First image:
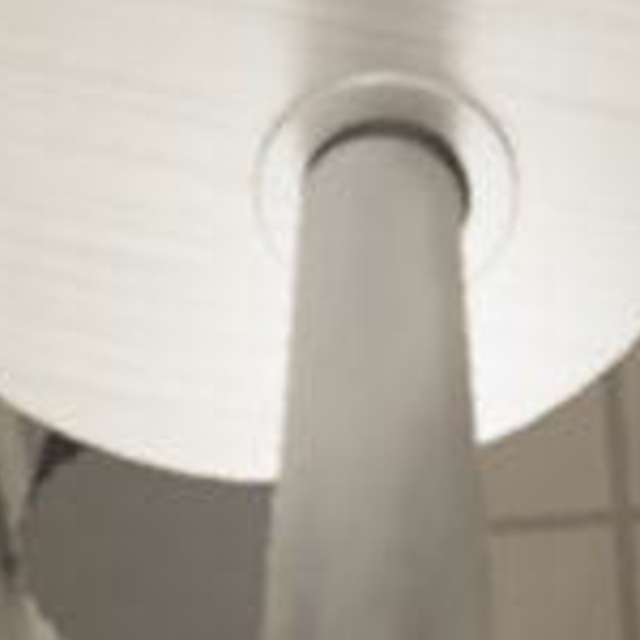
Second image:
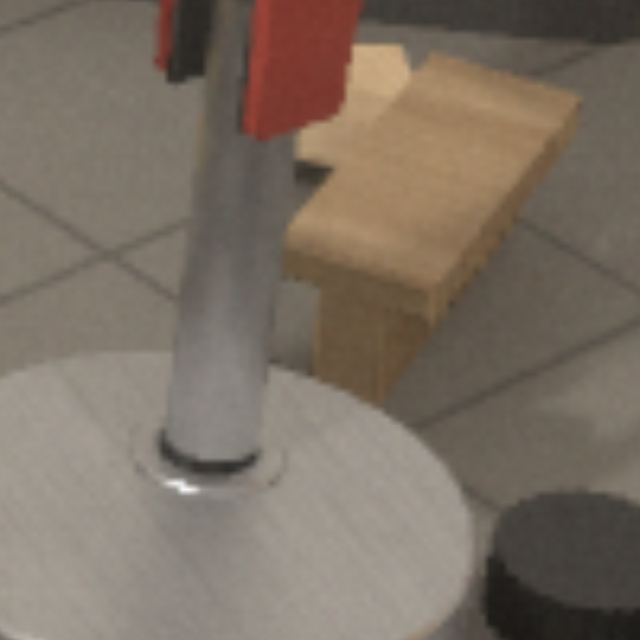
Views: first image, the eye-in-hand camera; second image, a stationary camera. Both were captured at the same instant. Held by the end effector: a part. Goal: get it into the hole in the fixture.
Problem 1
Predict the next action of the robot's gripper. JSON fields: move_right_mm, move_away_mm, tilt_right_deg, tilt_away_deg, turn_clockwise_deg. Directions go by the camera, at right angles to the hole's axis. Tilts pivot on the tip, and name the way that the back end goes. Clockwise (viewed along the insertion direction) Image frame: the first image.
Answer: {"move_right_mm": 0.5, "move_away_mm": 0.0, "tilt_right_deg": 0, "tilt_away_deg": 0, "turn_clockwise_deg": 0}
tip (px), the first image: (379, 211)
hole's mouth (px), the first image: (386, 197)
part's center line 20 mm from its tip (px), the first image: (379, 380)
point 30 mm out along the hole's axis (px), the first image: (384, 459)
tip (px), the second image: (211, 434)
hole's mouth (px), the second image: (207, 446)
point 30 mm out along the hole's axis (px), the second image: (231, 251)
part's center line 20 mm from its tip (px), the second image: (227, 304)
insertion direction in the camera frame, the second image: [-0.08, 0.85, 0.52]
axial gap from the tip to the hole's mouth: 2.2 mm
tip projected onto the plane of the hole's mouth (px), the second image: (209, 448)
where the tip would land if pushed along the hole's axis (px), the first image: (379, 196)
